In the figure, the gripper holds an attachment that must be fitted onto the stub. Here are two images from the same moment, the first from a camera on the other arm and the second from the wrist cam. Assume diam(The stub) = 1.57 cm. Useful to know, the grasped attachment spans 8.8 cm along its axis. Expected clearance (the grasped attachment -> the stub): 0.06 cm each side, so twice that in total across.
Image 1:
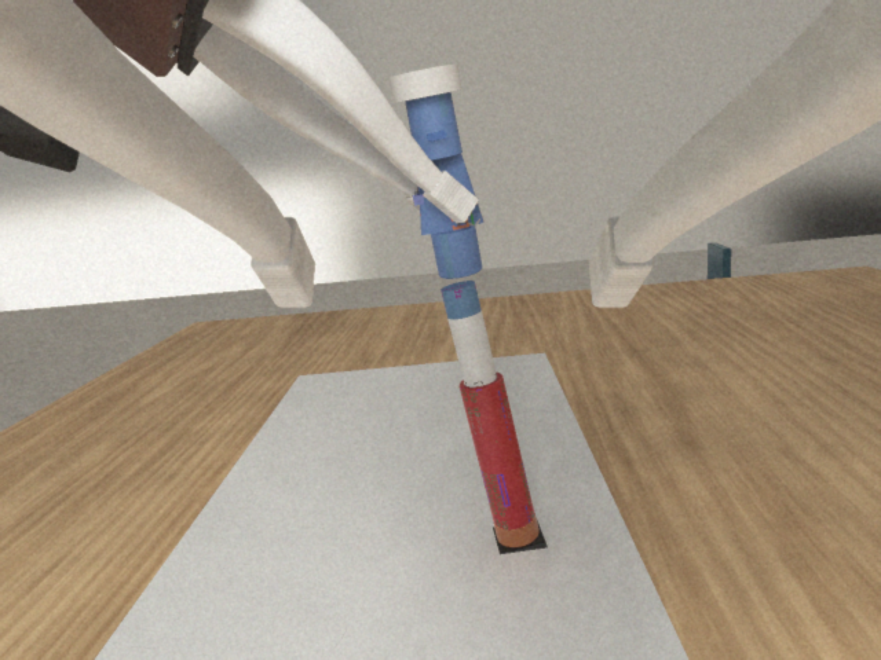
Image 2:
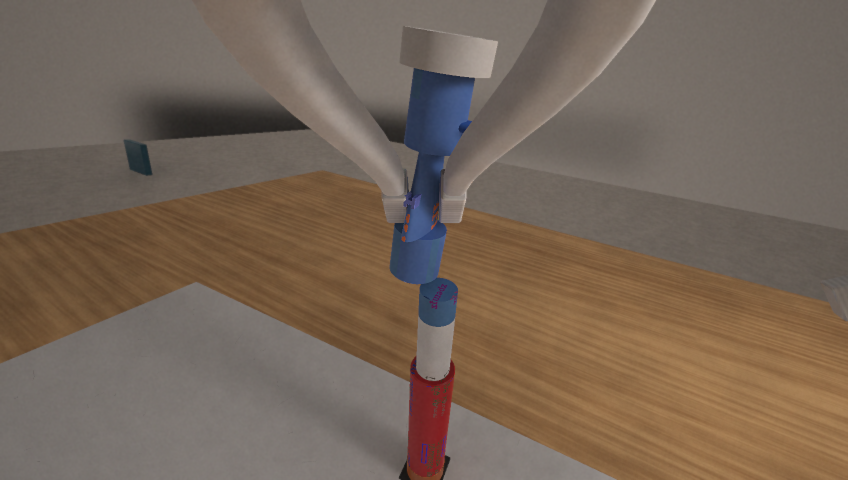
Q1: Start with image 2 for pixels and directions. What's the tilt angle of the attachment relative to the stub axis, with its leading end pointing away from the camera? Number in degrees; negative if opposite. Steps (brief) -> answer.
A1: Leading end at [414, 269]
50 mm back along its center line: [431, 153]
If it were straight, that would be at [417, 152]
The difference has a component of 0.4 px away from the camera
At about 0.87 px/mm, that's 0.4 / 0.87 = 0.5 mm
Its back end leans asin(0.5 / 50) = 1° that way, so its leading end points towards the camera
Answer: -1
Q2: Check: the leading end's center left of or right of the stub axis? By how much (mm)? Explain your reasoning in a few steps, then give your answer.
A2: Leading end at [414, 269], stub at [438, 289]
Gap along the axis ≈ 3.5 mm
Pushed straight on, it lands at [413, 276]
Its miss has a component of 25.6 px left
Scale that way ≈ 2.4 px/mm
Offset = 25.6 / 2.4 = 10.7 mm
Answer: left, 10.7 mm
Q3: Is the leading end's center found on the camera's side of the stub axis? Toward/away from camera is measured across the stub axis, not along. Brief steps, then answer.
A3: Image 2: leading end at [414, 269], stub at [438, 289]
Image 1: leading end at [460, 271], stub at [457, 286]
Let g be the gap along the axis, d the offset away from image 2's camera, and s the offset to the right in image 2
s ≈ -10.7 mm
In image 2 it looks 7.3 mm out along the axis: 0.79 g + 0.61 d + 0.03 s = 7.3
In image 1 it looks 2.9 mm across the axis (right is positive): 0.92 d + 0.4 s = 2.9
Solving: g = 3.6 mm, d = 7.8 mm
Answer: no
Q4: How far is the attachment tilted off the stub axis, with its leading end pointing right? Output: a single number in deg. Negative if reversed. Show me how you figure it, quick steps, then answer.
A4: Leading end at [414, 269]
50 mm back along its center line: [431, 153]
If it were straight, that would be at [417, 152]
The difference has a component of 14.0 px right
At about 2.84 px/mm, that's 14.0 / 2.84 = 4.9 mm
Its back end leans asin(4.9 / 50) = 6° that way, so its leading end points left
Answer: -6
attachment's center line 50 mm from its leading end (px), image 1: [440, 162]
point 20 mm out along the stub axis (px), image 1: [447, 242]
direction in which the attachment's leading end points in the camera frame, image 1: [0.18, 0.91, 0.36]
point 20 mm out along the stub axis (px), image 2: [442, 247]
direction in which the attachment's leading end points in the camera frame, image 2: [-0.14, 0.86, 0.50]
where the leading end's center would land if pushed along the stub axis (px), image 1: [462, 278]
